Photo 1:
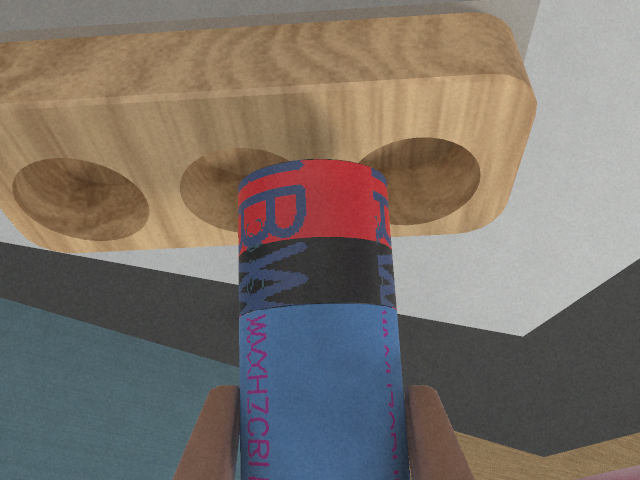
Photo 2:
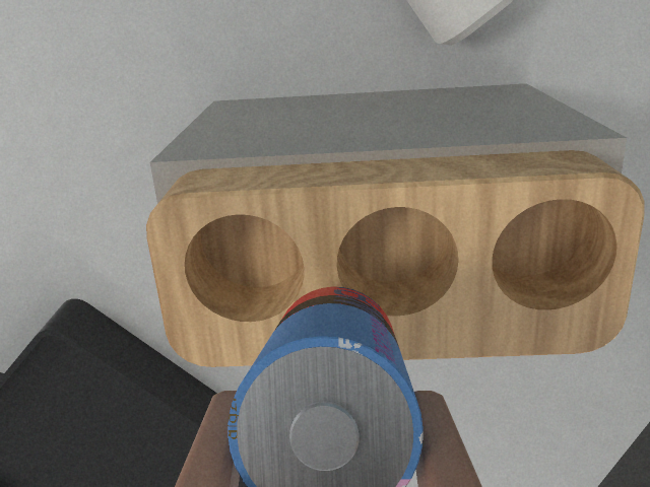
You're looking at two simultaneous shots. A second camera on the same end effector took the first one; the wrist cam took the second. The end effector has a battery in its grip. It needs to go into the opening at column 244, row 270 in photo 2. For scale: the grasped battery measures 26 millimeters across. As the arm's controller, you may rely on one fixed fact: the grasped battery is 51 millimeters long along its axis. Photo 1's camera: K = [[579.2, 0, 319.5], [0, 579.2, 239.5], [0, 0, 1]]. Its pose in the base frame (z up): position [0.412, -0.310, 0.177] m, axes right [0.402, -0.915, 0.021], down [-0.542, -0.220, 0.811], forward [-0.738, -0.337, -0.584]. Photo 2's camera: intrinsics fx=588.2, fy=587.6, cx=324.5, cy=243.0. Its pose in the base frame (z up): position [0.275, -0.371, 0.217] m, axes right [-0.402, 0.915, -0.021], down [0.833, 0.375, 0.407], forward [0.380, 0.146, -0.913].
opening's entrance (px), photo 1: (413, 185)
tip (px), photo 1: (312, 186)
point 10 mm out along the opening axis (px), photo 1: (419, 224)
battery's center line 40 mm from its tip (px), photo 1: (323, 425)
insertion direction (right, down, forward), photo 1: [-0.02, -0.81, 0.58]
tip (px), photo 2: (335, 345)
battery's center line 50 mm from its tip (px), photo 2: (324, 434)
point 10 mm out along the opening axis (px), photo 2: (237, 291)
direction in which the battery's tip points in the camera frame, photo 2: [0.05, -0.06, 1.00]
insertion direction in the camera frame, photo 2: [0.02, -0.41, 0.91]
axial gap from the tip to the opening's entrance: 10.9 mm
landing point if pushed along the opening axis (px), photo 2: (335, 319)
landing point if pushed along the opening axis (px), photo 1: (311, 142)
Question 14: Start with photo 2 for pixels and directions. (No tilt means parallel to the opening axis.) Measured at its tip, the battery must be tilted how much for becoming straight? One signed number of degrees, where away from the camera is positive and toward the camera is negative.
-20°
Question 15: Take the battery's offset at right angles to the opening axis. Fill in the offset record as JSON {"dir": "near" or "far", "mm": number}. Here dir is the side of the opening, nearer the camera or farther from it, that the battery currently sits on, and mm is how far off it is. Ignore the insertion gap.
{"dir": "far", "mm": 9.3}
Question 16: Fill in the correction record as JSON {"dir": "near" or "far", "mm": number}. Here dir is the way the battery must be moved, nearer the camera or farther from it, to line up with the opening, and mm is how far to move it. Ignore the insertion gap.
{"dir": "near", "mm": 9.3}
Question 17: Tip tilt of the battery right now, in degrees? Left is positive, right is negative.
-5°
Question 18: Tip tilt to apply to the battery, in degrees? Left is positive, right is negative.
+5°
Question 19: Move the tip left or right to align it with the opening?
left
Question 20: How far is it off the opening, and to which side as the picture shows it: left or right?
22.4 mm to the right
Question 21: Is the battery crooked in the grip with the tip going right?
yes
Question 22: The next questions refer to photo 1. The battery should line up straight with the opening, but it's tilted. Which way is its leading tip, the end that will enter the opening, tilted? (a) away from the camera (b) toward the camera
b
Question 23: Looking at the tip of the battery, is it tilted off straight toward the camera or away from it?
Toward
